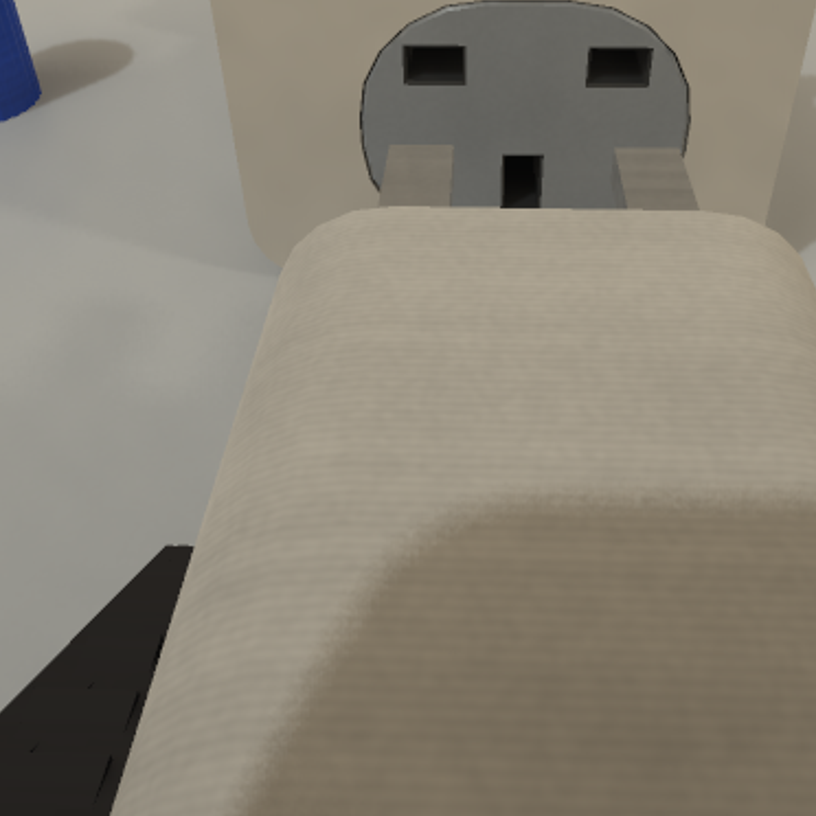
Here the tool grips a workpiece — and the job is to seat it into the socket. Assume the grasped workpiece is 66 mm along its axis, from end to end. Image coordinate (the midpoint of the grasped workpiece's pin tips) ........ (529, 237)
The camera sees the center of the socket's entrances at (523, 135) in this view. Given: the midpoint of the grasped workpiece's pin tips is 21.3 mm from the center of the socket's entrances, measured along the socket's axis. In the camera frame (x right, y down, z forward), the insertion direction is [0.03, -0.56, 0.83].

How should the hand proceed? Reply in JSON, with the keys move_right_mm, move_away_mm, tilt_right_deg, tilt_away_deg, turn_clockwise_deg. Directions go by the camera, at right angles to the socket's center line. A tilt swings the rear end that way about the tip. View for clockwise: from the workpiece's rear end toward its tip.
{"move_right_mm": 0.0, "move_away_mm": 0.0, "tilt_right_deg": 0, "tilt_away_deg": 0, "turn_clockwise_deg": 0}
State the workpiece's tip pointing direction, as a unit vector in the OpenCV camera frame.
[0.03, -0.56, 0.83]
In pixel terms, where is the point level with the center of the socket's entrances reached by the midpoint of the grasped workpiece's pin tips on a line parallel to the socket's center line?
(523, 135)
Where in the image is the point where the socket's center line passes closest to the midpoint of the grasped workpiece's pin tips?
(529, 237)
